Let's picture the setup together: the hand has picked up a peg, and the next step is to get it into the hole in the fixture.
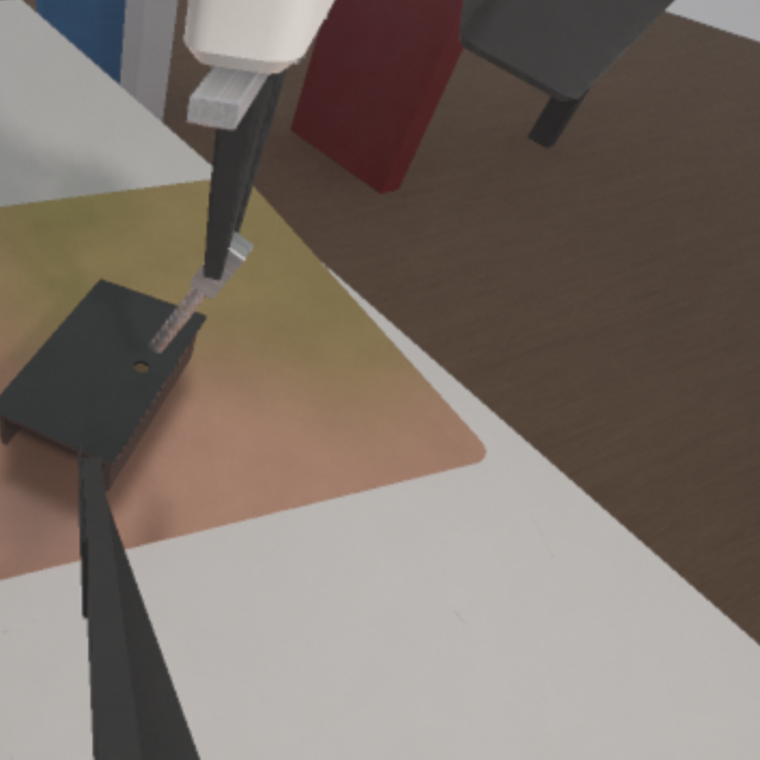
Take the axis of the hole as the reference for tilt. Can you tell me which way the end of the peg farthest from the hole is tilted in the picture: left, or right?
Right
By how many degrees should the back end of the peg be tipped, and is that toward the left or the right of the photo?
20°, toward the left.
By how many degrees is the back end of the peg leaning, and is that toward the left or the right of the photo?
20°, toward the right.
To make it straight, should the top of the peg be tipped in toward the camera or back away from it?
It should be tipped 6 degrees back away from the camera.
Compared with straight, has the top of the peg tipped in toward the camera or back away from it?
It has tipped 6 degrees in toward the camera.
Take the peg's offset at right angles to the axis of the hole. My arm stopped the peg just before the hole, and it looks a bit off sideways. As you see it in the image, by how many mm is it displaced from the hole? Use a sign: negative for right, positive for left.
-4.8 mm
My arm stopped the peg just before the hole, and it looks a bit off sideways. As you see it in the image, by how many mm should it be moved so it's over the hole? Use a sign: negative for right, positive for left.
+4.8 mm
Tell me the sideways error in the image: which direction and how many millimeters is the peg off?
Right, 4.8 mm
